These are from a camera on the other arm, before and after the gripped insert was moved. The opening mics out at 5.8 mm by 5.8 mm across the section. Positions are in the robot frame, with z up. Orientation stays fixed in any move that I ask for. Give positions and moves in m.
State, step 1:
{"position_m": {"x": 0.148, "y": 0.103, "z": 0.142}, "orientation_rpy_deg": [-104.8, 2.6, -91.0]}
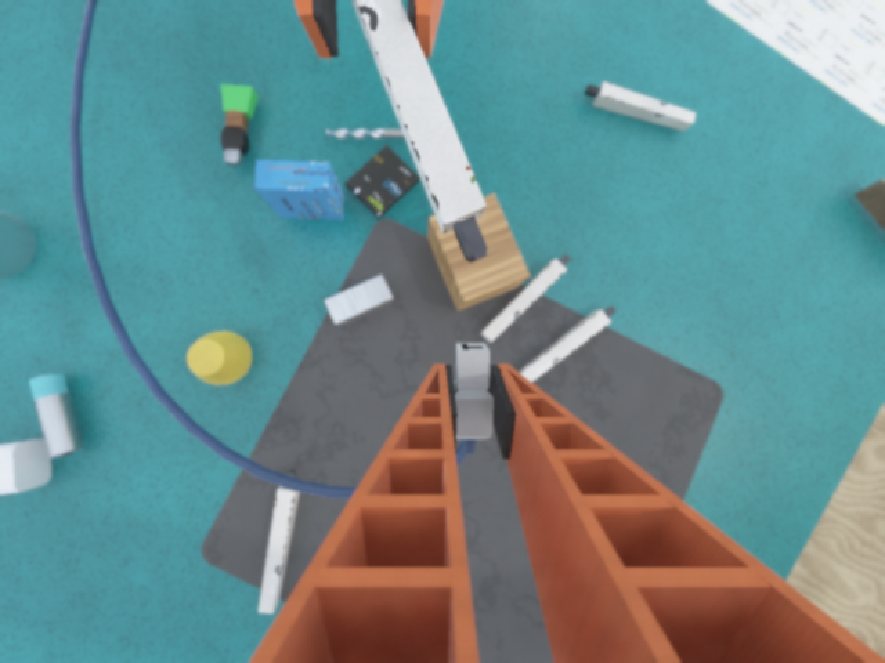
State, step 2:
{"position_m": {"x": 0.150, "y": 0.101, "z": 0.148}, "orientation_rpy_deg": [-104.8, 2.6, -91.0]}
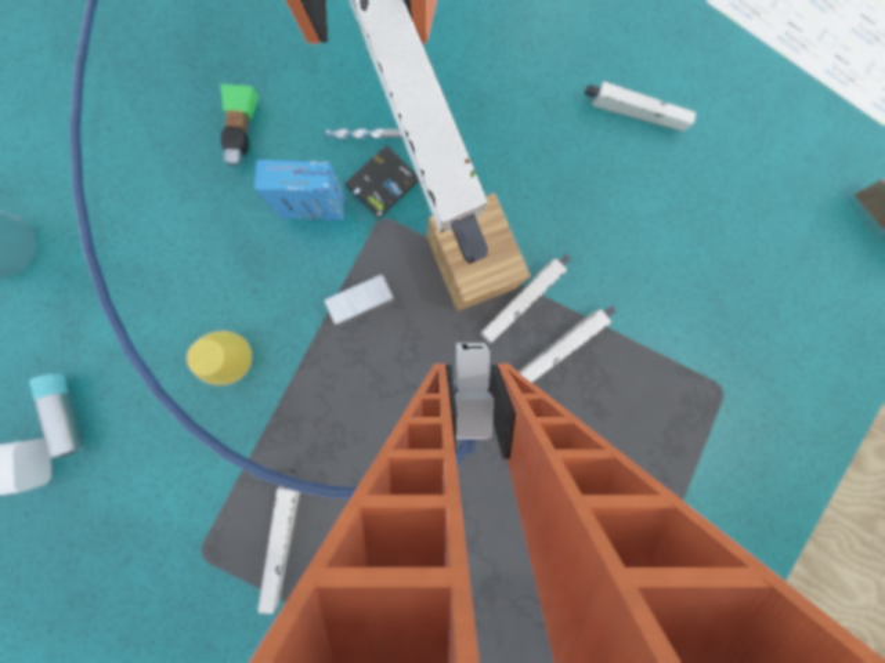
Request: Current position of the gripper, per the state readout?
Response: {"x": 0.150, "y": 0.101, "z": 0.148}

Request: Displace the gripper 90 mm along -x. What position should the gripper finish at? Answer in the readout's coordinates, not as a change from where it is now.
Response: {"x": 0.060, "y": 0.101, "z": 0.148}
